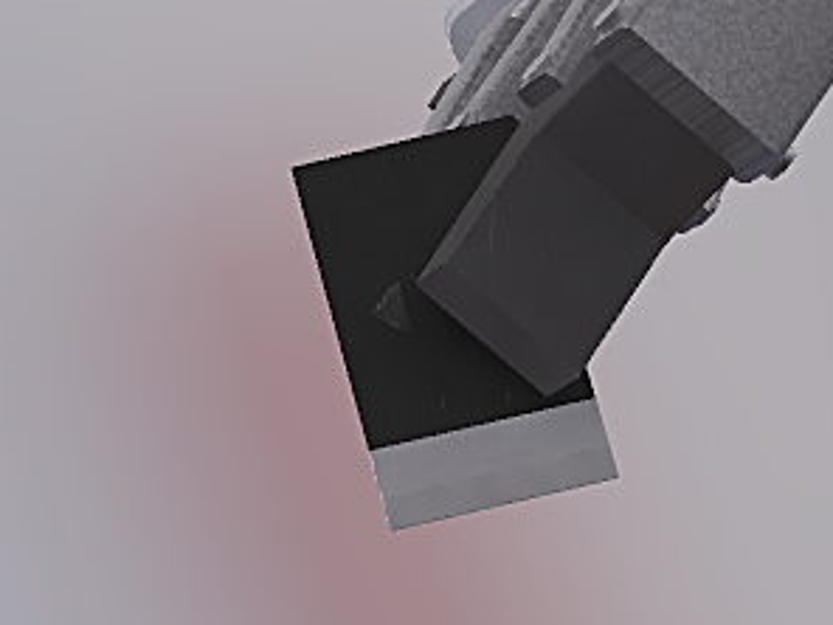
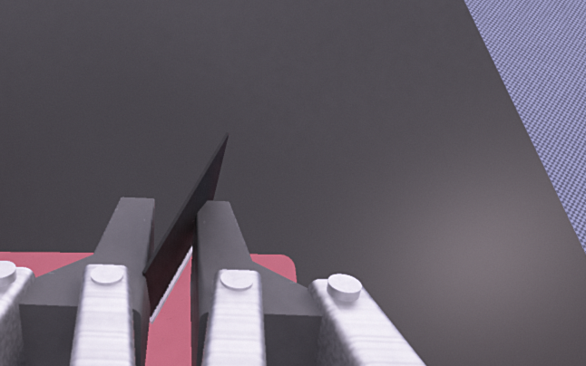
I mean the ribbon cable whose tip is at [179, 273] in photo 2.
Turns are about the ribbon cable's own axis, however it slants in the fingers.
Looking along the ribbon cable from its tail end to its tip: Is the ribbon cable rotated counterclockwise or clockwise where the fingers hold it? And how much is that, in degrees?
clockwise, 27.1°

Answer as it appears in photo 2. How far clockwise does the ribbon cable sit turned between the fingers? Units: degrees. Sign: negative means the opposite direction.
27.1

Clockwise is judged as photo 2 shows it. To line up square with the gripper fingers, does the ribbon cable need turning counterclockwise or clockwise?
counterclockwise
